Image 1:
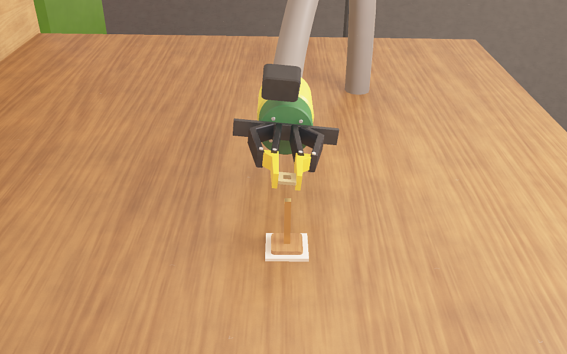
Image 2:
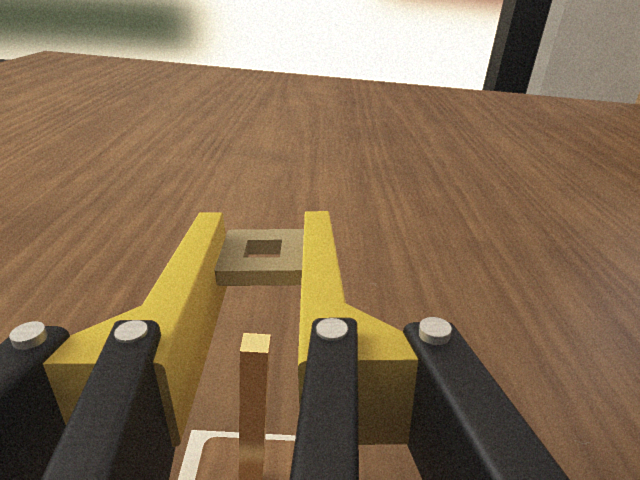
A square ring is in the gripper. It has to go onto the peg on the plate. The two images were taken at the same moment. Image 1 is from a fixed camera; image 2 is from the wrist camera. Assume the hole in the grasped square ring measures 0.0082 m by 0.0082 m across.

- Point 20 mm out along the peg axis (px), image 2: (257, 277)
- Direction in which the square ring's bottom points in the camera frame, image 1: [-0.11, 0.85, 0.51]
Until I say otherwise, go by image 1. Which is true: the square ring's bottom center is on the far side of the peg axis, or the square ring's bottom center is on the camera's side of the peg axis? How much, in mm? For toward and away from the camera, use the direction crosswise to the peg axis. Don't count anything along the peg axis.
0.6 mm to the far side
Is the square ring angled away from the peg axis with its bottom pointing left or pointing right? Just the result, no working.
Left
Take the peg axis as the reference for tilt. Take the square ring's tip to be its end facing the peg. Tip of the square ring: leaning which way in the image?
Left
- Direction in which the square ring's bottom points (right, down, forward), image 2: [0.01, 0.88, 0.48]
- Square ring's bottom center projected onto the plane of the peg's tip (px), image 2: (261, 344)
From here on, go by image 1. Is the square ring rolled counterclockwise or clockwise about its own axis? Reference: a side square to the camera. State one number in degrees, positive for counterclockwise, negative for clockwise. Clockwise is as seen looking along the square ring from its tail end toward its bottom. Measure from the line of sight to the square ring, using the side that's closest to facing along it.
+4.5
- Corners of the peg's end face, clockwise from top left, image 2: (243, 332), (270, 334), (268, 352), (239, 351)
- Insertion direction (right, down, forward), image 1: [-0.01, 0.86, 0.52]
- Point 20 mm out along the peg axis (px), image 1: (288, 184)
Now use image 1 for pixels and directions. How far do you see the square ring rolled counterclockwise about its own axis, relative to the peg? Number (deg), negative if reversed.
0.0
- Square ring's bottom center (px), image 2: (264, 263)
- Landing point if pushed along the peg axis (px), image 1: (286, 199)
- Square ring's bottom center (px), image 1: (286, 180)
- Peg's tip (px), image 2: (255, 342)
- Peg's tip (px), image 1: (287, 199)
